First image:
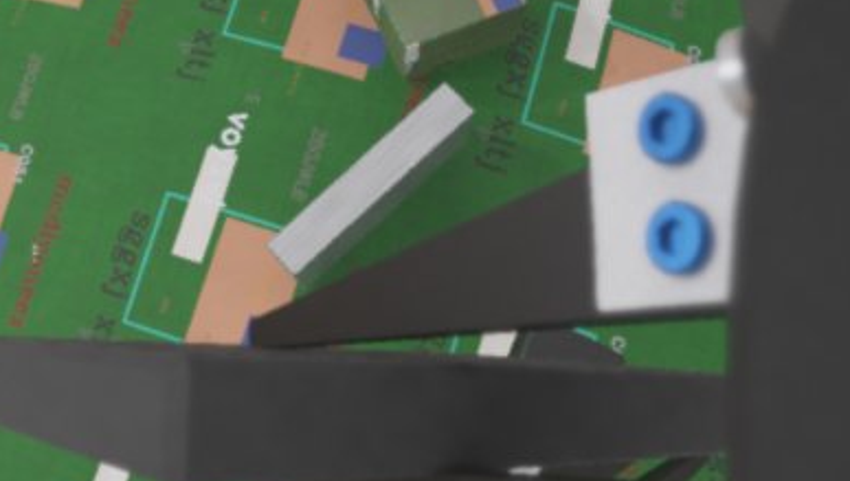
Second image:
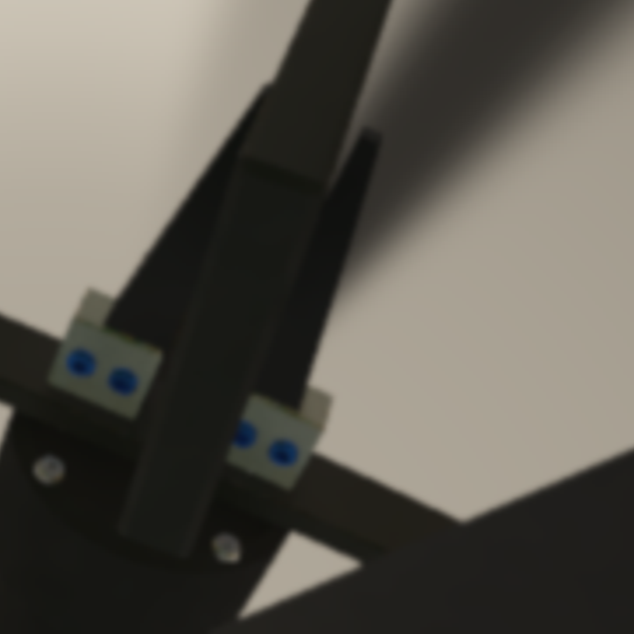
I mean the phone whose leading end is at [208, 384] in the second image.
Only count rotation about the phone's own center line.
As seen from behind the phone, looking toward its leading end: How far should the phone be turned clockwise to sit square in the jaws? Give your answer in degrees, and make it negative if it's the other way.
-5.1
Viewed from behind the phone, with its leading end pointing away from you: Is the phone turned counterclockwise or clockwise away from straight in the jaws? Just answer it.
Clockwise
